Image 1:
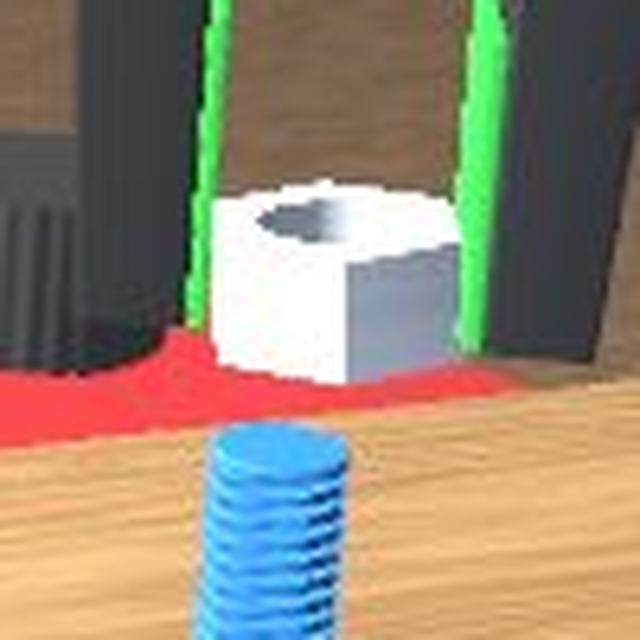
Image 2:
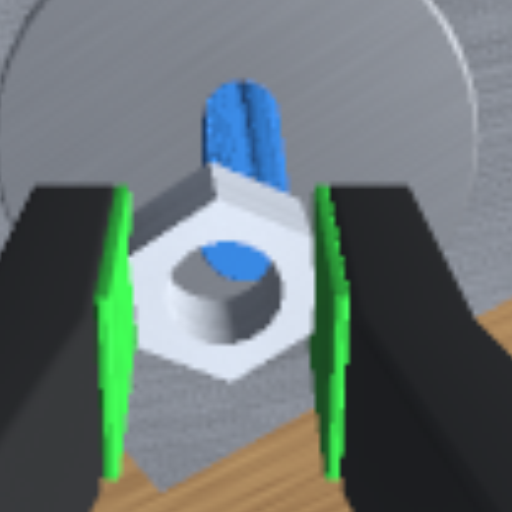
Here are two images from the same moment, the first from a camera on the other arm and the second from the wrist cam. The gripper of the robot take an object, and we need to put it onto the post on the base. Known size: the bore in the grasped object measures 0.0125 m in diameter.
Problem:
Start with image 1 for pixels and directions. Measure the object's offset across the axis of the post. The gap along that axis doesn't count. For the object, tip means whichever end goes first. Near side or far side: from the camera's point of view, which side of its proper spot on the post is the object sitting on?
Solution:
Near side

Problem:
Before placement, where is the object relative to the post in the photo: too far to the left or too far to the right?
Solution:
It's too far to the right.

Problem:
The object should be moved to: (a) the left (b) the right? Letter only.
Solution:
a

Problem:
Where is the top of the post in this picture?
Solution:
[280, 446]

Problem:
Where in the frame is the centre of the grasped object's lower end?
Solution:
[334, 342]

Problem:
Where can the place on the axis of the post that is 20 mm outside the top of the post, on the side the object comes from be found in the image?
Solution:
[300, 215]

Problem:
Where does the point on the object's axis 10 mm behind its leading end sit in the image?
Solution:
[334, 223]

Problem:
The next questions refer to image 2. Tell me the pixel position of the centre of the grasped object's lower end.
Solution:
[216, 251]

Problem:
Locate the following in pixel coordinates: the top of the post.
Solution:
[246, 241]

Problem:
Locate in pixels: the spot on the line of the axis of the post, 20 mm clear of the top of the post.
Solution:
[249, 321]

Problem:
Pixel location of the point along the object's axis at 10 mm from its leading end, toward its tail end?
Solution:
[224, 293]

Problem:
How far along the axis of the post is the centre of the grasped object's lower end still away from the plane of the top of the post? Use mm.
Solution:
11 mm

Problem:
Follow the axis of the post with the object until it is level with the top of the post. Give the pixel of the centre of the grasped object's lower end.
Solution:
[217, 211]

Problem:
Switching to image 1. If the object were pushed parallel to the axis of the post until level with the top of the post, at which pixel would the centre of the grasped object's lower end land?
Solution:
[323, 467]

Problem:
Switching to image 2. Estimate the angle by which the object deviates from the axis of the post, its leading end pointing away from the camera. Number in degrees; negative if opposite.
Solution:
-1
